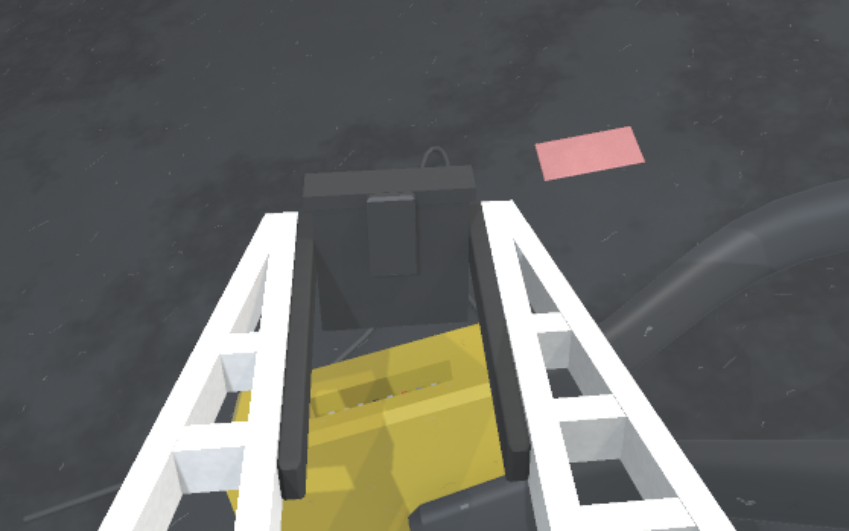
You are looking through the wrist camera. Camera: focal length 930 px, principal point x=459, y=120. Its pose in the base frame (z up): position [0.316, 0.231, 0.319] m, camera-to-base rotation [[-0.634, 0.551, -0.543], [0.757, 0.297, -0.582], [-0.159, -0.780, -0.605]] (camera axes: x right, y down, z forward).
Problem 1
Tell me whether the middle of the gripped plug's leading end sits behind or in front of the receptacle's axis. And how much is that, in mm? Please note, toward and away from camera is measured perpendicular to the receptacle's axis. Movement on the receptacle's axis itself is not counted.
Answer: Behind, 2.5 mm
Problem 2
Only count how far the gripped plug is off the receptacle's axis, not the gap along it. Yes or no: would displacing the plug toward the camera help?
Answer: Yes
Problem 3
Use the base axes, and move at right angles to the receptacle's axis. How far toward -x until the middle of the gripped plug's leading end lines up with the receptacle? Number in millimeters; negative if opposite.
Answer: -5.3
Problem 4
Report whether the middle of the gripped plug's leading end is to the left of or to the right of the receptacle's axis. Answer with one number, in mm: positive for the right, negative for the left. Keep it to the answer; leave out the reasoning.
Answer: 4.8
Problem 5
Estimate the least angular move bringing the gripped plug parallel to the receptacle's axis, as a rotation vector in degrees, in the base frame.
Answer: [19, 0, 4]
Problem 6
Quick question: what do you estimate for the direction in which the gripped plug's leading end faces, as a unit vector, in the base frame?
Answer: [0.20, -0.04, -0.98]
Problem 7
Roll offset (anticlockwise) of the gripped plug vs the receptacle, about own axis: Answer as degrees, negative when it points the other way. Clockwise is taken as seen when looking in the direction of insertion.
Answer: -1
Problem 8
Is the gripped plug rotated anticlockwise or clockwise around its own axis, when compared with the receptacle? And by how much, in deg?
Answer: Clockwise, 1°
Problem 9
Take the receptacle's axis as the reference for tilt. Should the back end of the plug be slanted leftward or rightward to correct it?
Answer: It should be slanted leftward.
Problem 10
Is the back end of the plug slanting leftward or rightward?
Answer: It slants rightward.
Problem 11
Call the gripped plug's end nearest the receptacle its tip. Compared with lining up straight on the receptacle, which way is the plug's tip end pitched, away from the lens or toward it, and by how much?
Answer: Away from the lens, 17°
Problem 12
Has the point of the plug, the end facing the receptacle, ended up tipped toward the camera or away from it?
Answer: Away from it
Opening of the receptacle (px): x=379, y=389
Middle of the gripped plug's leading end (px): x=395, y=316
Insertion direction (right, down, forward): [0.25, 0.93, 0.28]
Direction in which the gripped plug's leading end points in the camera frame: [0.00, 0.86, 0.50]
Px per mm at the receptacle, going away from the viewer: 3.9
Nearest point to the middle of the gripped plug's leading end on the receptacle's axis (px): x=362, y=336
